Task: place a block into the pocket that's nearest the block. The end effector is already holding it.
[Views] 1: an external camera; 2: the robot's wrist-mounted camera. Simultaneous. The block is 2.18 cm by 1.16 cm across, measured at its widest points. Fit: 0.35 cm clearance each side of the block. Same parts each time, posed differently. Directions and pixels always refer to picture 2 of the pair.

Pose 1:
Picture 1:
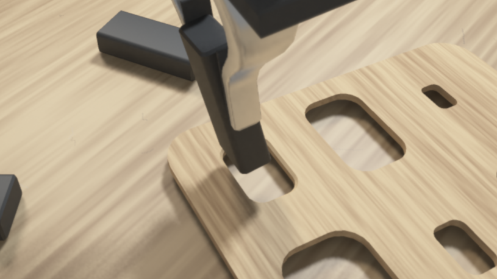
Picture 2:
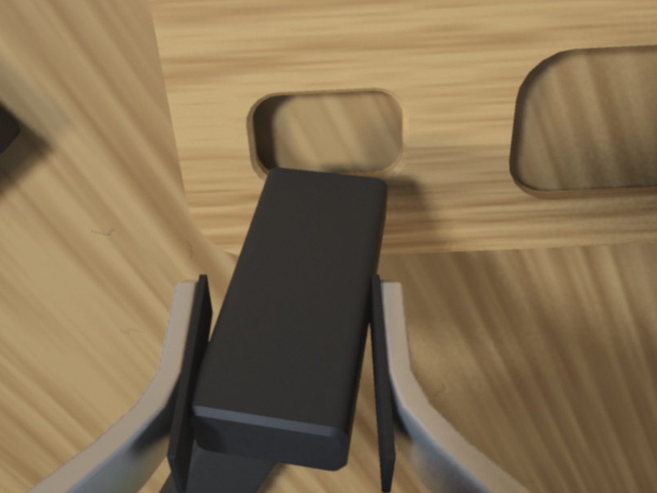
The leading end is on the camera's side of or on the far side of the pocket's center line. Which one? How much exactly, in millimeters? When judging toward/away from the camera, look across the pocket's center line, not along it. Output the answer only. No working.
5.6 mm to the far side
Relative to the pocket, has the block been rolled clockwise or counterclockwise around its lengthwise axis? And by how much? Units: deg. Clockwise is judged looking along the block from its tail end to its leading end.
3 degrees clockwise
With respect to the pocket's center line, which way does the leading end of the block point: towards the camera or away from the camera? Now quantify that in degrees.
12 degrees towards
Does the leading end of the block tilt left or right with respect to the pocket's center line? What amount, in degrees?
11 degrees right
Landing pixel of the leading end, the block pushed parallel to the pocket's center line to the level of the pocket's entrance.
(327, 165)

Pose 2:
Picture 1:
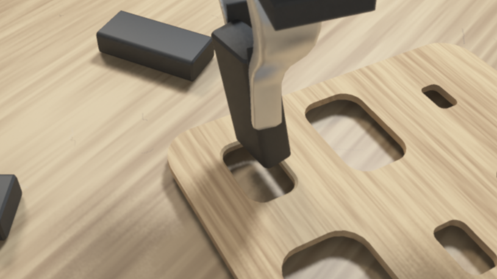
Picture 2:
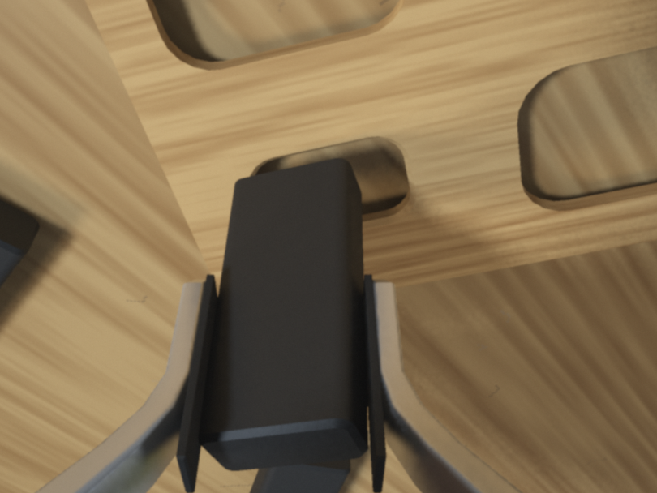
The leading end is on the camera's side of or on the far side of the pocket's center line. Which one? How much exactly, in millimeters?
3.8 mm to the camera's side
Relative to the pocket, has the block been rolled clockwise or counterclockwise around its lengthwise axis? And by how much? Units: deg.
4 degrees counterclockwise
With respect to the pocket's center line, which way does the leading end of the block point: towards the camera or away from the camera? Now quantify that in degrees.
10 degrees towards
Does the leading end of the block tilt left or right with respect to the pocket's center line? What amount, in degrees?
2 degrees right
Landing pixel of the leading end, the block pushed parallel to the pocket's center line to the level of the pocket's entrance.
(298, 176)

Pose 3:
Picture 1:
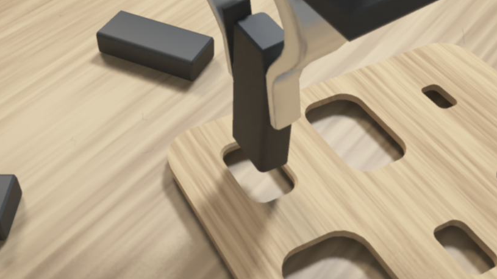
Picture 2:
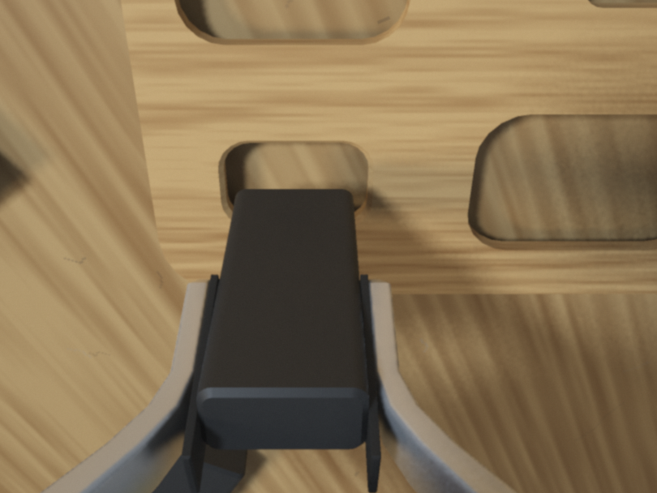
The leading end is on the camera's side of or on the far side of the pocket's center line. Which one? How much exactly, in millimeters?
0.0 mm
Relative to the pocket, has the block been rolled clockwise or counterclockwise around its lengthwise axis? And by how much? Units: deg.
0 degrees
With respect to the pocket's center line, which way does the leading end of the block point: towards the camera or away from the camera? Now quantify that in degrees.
0 degrees
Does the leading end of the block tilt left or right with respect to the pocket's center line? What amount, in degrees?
0 degrees
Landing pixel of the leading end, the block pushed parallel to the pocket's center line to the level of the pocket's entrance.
(296, 186)

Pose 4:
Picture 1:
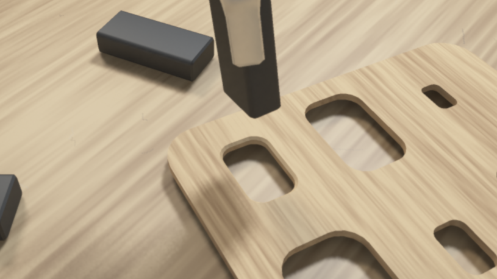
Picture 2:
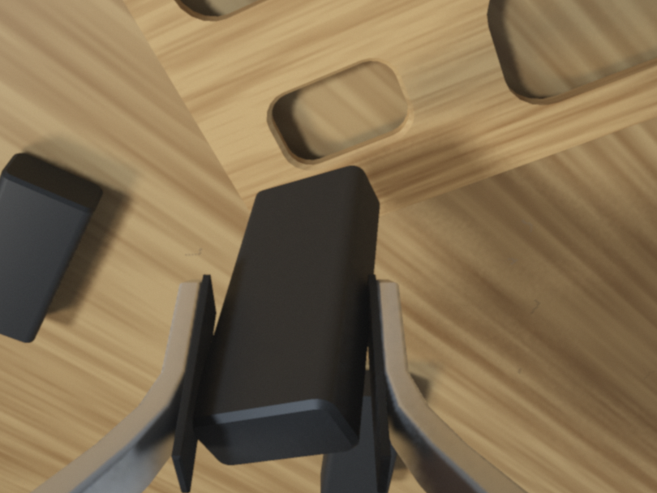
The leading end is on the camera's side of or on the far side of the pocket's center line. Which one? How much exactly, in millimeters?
2.6 mm to the far side
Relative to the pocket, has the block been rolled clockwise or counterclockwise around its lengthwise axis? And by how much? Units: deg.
0 degrees
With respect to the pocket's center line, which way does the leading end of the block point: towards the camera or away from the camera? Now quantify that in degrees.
7 degrees towards
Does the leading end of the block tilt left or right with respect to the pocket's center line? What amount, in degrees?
8 degrees right
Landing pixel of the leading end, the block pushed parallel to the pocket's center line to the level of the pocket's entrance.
(317, 128)
